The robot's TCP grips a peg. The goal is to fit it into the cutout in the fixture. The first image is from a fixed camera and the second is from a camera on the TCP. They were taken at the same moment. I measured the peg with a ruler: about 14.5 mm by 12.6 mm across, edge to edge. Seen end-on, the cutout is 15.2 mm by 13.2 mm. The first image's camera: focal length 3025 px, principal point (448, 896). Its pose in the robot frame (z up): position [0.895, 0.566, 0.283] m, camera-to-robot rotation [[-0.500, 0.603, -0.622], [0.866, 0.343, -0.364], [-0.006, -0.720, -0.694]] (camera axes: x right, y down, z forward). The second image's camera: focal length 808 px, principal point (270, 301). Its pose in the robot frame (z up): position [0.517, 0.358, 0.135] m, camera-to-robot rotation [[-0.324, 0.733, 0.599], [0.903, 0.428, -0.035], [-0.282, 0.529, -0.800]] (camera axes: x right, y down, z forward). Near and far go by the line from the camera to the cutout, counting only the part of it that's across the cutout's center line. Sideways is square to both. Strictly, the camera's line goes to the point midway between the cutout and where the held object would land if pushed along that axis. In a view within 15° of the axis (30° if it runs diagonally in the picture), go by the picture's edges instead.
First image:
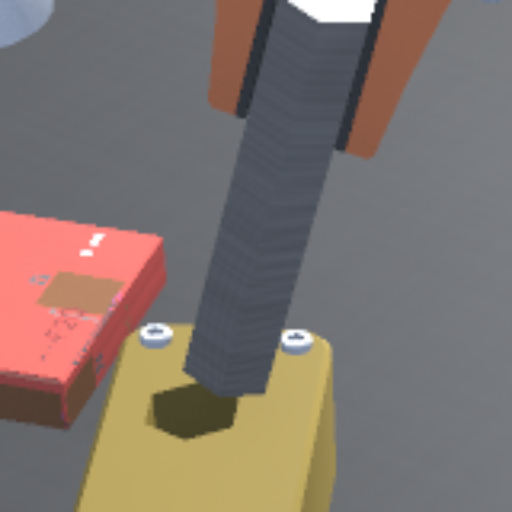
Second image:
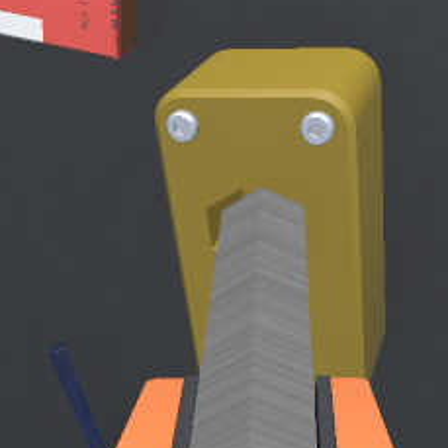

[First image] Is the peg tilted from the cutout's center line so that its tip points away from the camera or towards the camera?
Away
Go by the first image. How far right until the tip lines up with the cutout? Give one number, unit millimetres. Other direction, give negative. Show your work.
Tip at (227, 369), cutout at (192, 410)
Gap along the axis ≈ 5.4 mm
Pushed straight in, it lands at (229, 399)
Its miss has a component of 38.1 px right
Scale that way ≈ 6.71 px/mm
Offset = 38.1 / 6.71 = 5.7 mm
Final answer: -5.7
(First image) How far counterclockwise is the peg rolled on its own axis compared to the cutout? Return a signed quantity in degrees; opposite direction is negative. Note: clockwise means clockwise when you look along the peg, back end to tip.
-1
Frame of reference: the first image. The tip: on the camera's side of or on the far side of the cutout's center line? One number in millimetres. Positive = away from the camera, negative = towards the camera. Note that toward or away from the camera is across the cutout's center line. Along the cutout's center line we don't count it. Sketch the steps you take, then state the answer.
The first image: tip at (227, 369), cutout at (192, 410)
The second image: tip at (264, 229), cutout at (246, 230)
Let g be the gap along the axis, d the offset away from the first image's camera, and s the offset to the right in the first image
s ≈ 5.7 mm
In the first image it looks 5.7 mm out along the axis: 0.82 g + 0.57 d = 5.7
In the second image it looks -1.8 mm out along the axis: 0.55 g - 0.58 d - 0.6 s = -1.8
Solving: g = 5.4 mm, d = 2.3 mm
Final answer: +2.3
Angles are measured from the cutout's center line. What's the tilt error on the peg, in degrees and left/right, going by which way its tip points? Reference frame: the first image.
15° left
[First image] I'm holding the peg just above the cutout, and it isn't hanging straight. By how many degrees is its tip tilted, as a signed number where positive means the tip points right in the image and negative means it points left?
-15°
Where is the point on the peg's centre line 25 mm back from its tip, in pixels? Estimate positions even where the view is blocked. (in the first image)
(264, 229)
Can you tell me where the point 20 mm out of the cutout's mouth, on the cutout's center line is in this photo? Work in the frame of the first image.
(183, 295)
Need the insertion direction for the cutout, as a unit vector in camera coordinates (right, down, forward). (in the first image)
[0.01, 0.72, 0.69]
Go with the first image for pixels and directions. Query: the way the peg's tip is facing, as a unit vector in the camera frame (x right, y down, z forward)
[-0.26, 0.68, 0.69]
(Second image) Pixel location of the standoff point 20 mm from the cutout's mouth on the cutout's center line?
(204, 293)
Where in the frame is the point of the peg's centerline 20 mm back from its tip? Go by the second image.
(262, 296)
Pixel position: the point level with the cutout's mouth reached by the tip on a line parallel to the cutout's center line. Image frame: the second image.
(274, 214)
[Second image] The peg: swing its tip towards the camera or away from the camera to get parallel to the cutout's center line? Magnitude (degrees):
9° towards
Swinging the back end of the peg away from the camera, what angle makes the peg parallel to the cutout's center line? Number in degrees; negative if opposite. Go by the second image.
+9
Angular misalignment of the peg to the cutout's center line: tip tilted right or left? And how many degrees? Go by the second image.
13° left
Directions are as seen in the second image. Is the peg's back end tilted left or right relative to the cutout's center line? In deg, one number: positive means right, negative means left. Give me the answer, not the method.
+13
